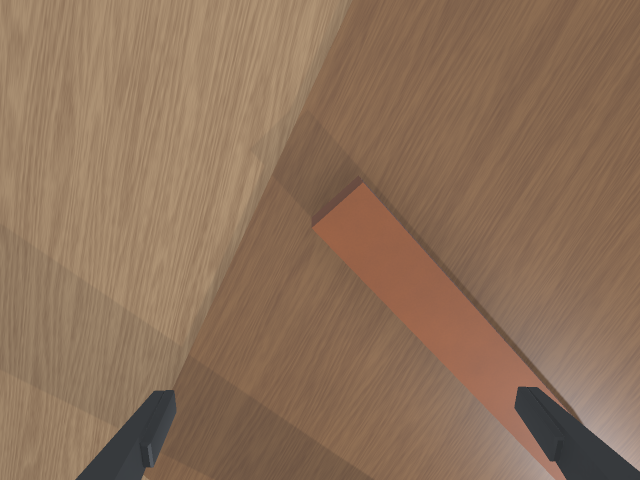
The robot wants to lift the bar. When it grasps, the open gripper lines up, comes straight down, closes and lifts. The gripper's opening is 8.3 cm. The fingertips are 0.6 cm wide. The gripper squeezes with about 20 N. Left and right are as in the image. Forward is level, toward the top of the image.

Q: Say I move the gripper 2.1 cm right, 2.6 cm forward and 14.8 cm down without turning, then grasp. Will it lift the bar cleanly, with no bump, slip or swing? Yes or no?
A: No

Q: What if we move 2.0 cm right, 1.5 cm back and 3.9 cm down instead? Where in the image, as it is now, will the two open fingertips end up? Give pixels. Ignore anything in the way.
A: (273, 359) and (514, 357)

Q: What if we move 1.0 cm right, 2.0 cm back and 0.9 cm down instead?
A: (230, 437) and (526, 433)

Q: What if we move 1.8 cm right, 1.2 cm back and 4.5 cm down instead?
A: (269, 342) and (503, 341)

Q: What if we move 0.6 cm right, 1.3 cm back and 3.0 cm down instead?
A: (227, 370) and (487, 368)

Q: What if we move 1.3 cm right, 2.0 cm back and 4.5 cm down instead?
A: (255, 363) and (485, 361)

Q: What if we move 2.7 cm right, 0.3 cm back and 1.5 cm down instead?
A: (289, 369) and (581, 367)
